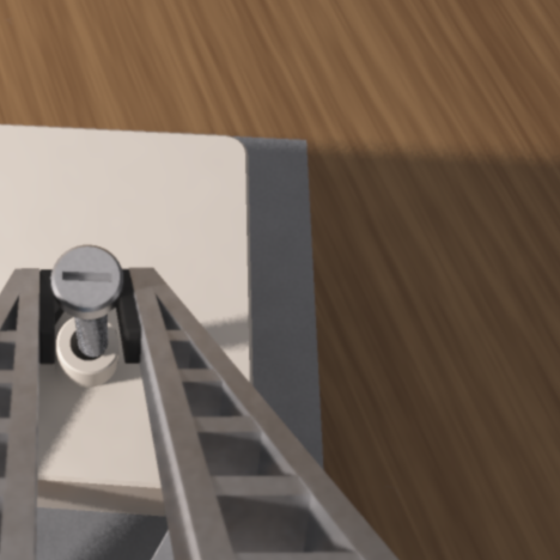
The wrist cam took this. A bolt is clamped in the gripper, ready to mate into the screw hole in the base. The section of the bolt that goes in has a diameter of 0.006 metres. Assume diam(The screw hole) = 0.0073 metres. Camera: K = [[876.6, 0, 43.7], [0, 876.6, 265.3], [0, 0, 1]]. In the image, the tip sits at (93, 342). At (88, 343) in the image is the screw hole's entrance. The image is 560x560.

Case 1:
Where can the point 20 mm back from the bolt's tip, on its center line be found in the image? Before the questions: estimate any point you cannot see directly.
(90, 310)
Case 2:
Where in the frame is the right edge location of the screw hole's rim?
(106, 344)
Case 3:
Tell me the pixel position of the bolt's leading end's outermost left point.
(78, 342)
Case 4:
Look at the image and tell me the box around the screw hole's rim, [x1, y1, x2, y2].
[69, 325, 106, 360]
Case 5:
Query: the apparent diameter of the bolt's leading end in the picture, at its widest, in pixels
29
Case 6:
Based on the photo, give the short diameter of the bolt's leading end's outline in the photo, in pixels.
28
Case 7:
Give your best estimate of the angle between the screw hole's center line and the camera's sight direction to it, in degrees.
19
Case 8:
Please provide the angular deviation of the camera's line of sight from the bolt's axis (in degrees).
16
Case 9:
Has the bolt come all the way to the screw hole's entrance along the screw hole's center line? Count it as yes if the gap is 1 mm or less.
yes
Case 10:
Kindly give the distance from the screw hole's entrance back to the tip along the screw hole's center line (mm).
0.3
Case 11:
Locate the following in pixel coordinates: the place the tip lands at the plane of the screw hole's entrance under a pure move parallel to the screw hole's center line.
(93, 343)
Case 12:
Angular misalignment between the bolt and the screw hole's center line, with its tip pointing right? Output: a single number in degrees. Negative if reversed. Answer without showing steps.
3
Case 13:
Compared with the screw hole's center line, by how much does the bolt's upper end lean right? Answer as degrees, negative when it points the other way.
-3
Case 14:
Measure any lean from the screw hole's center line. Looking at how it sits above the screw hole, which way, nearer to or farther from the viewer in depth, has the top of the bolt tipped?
Toward the viewer
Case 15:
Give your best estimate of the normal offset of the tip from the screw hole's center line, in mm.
1.0
